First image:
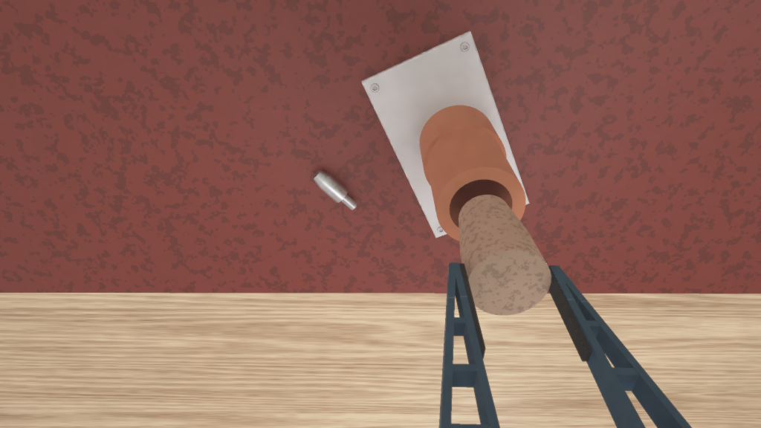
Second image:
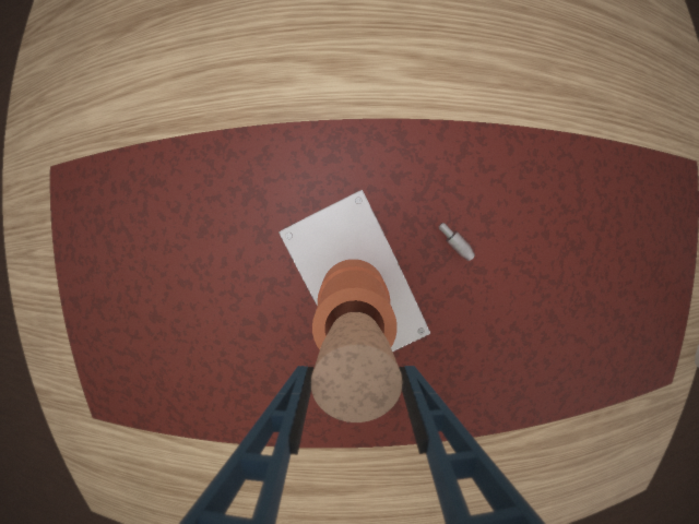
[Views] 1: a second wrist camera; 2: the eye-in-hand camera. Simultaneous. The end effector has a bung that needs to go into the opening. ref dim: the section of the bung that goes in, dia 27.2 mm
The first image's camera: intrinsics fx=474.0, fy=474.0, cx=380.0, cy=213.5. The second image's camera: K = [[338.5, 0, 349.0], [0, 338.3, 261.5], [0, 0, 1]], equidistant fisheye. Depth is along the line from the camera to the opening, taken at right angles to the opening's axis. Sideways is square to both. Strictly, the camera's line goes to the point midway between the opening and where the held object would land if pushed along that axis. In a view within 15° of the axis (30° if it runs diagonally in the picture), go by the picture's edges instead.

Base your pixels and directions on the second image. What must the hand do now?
It's lined up and straight, so push it straight in.
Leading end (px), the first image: [484, 217]
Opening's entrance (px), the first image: [480, 207]
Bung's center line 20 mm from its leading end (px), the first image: [494, 243]
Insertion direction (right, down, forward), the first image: [0.00, -0.51, 0.86]
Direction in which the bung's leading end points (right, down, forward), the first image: [0.00, -0.51, 0.86]
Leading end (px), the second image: [355, 335]
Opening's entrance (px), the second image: [354, 329]
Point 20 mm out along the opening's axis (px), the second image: [355, 346]
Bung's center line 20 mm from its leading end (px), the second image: [355, 354]
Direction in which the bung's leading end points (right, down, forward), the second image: [0.00, -0.15, 0.99]
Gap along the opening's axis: 8.2 mm
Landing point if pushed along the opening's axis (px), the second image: [354, 329]
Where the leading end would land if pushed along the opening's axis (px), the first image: [480, 207]
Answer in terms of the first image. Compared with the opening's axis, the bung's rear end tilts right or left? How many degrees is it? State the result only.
0°
